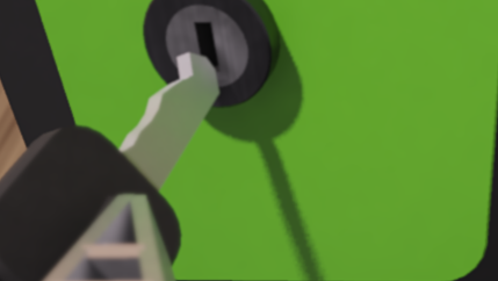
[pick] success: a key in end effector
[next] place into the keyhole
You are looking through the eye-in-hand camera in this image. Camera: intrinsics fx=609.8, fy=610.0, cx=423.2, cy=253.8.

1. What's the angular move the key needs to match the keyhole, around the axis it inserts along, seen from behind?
22 degrees clockwise

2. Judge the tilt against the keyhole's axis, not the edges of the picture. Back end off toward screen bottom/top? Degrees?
Toward screen bottom, 15°

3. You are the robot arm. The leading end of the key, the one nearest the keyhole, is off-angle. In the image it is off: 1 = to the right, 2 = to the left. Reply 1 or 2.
1

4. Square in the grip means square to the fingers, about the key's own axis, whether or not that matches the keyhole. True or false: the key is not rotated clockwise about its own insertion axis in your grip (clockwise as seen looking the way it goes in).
True

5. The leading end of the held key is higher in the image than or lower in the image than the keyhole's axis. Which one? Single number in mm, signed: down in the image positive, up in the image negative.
2.3
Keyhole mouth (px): (207, 47)
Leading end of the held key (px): (204, 65)
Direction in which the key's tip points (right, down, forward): [0.14, -0.75, 0.65]
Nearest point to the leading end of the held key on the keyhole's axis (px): (201, 52)
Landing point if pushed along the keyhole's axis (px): (210, 60)
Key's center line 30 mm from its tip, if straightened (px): (138, 131)
